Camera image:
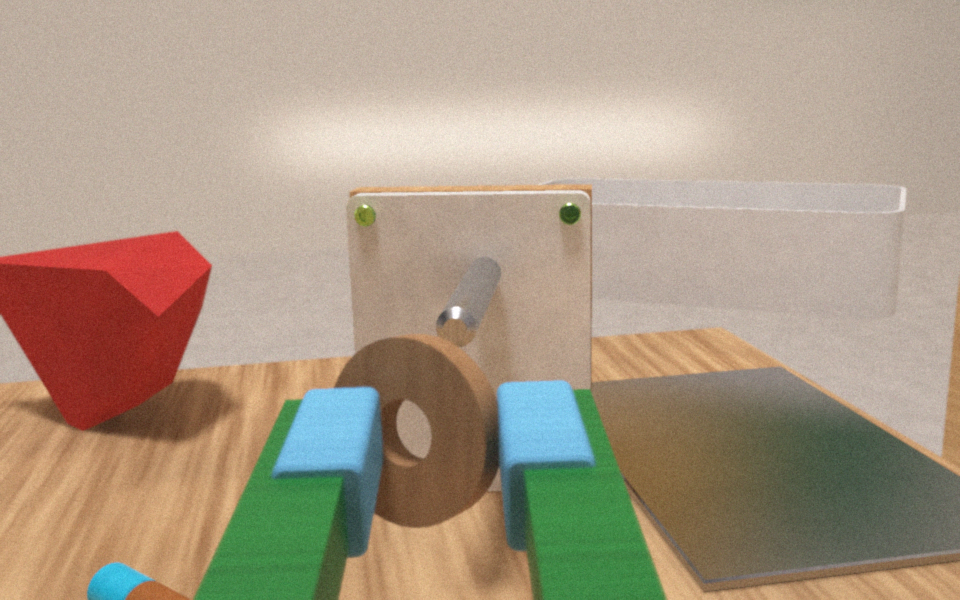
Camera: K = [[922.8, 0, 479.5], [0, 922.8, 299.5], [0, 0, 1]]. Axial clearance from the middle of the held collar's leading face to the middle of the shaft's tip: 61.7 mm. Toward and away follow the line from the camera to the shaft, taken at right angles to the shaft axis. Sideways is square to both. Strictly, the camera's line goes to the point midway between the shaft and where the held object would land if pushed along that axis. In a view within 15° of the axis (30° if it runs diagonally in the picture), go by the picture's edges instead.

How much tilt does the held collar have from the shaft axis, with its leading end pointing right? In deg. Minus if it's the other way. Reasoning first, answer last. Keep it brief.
Leading end at [423, 426]
10 mm back along its center line: [382, 439]
If it were straight, that would be at [410, 452]
The difference has a component of 31.0 px left
At about 7.2 px/mm, that's 31.0 / 7.2 = 4.3 mm
Its tail end leans asin(4.3 / 10) = 25° that way, so its leading end points right
So: 25
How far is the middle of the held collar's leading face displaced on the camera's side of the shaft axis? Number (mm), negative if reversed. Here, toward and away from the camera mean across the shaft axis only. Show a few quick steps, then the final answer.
Leading end at [423, 426], shaft at [454, 329]
Gap along the axis ≈ 61.7 mm
Pushed straight on, it lands at [474, 319]
Its miss has a component of 18.0 px toward the camera
Scale that way ≈ 4.47 px/mm
Offset = 18.0 / 4.47 = 4.0 mm
So: 4.0
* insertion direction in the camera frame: [0.12, -0.24, 0.96]
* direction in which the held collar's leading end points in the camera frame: [0.51, -0.07, 0.85]
